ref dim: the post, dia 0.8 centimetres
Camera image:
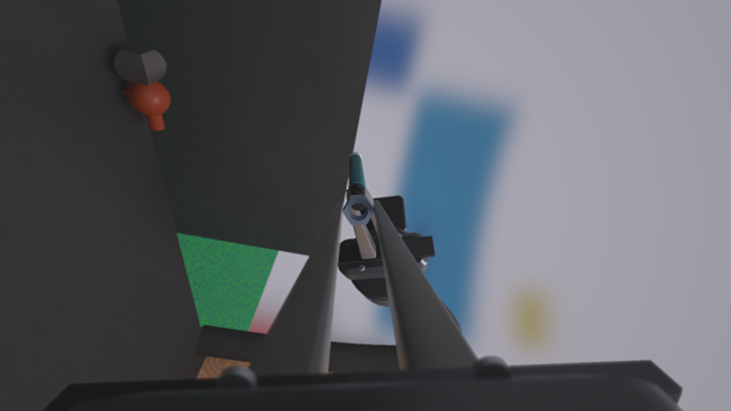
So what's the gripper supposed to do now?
It's lined up and straight, so guide it straight on.
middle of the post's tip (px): [358, 203]
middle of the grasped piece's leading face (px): [358, 207]
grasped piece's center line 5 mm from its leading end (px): [358, 210]
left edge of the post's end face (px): [350, 204]
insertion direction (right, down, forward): [-0.03, -0.33, 0.94]
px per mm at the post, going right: 2.0
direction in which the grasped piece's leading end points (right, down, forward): [-0.02, -0.33, 0.95]
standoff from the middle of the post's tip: 6 mm
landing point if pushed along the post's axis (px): [358, 203]
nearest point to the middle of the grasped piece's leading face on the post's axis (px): [358, 207]
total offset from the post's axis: 0 mm
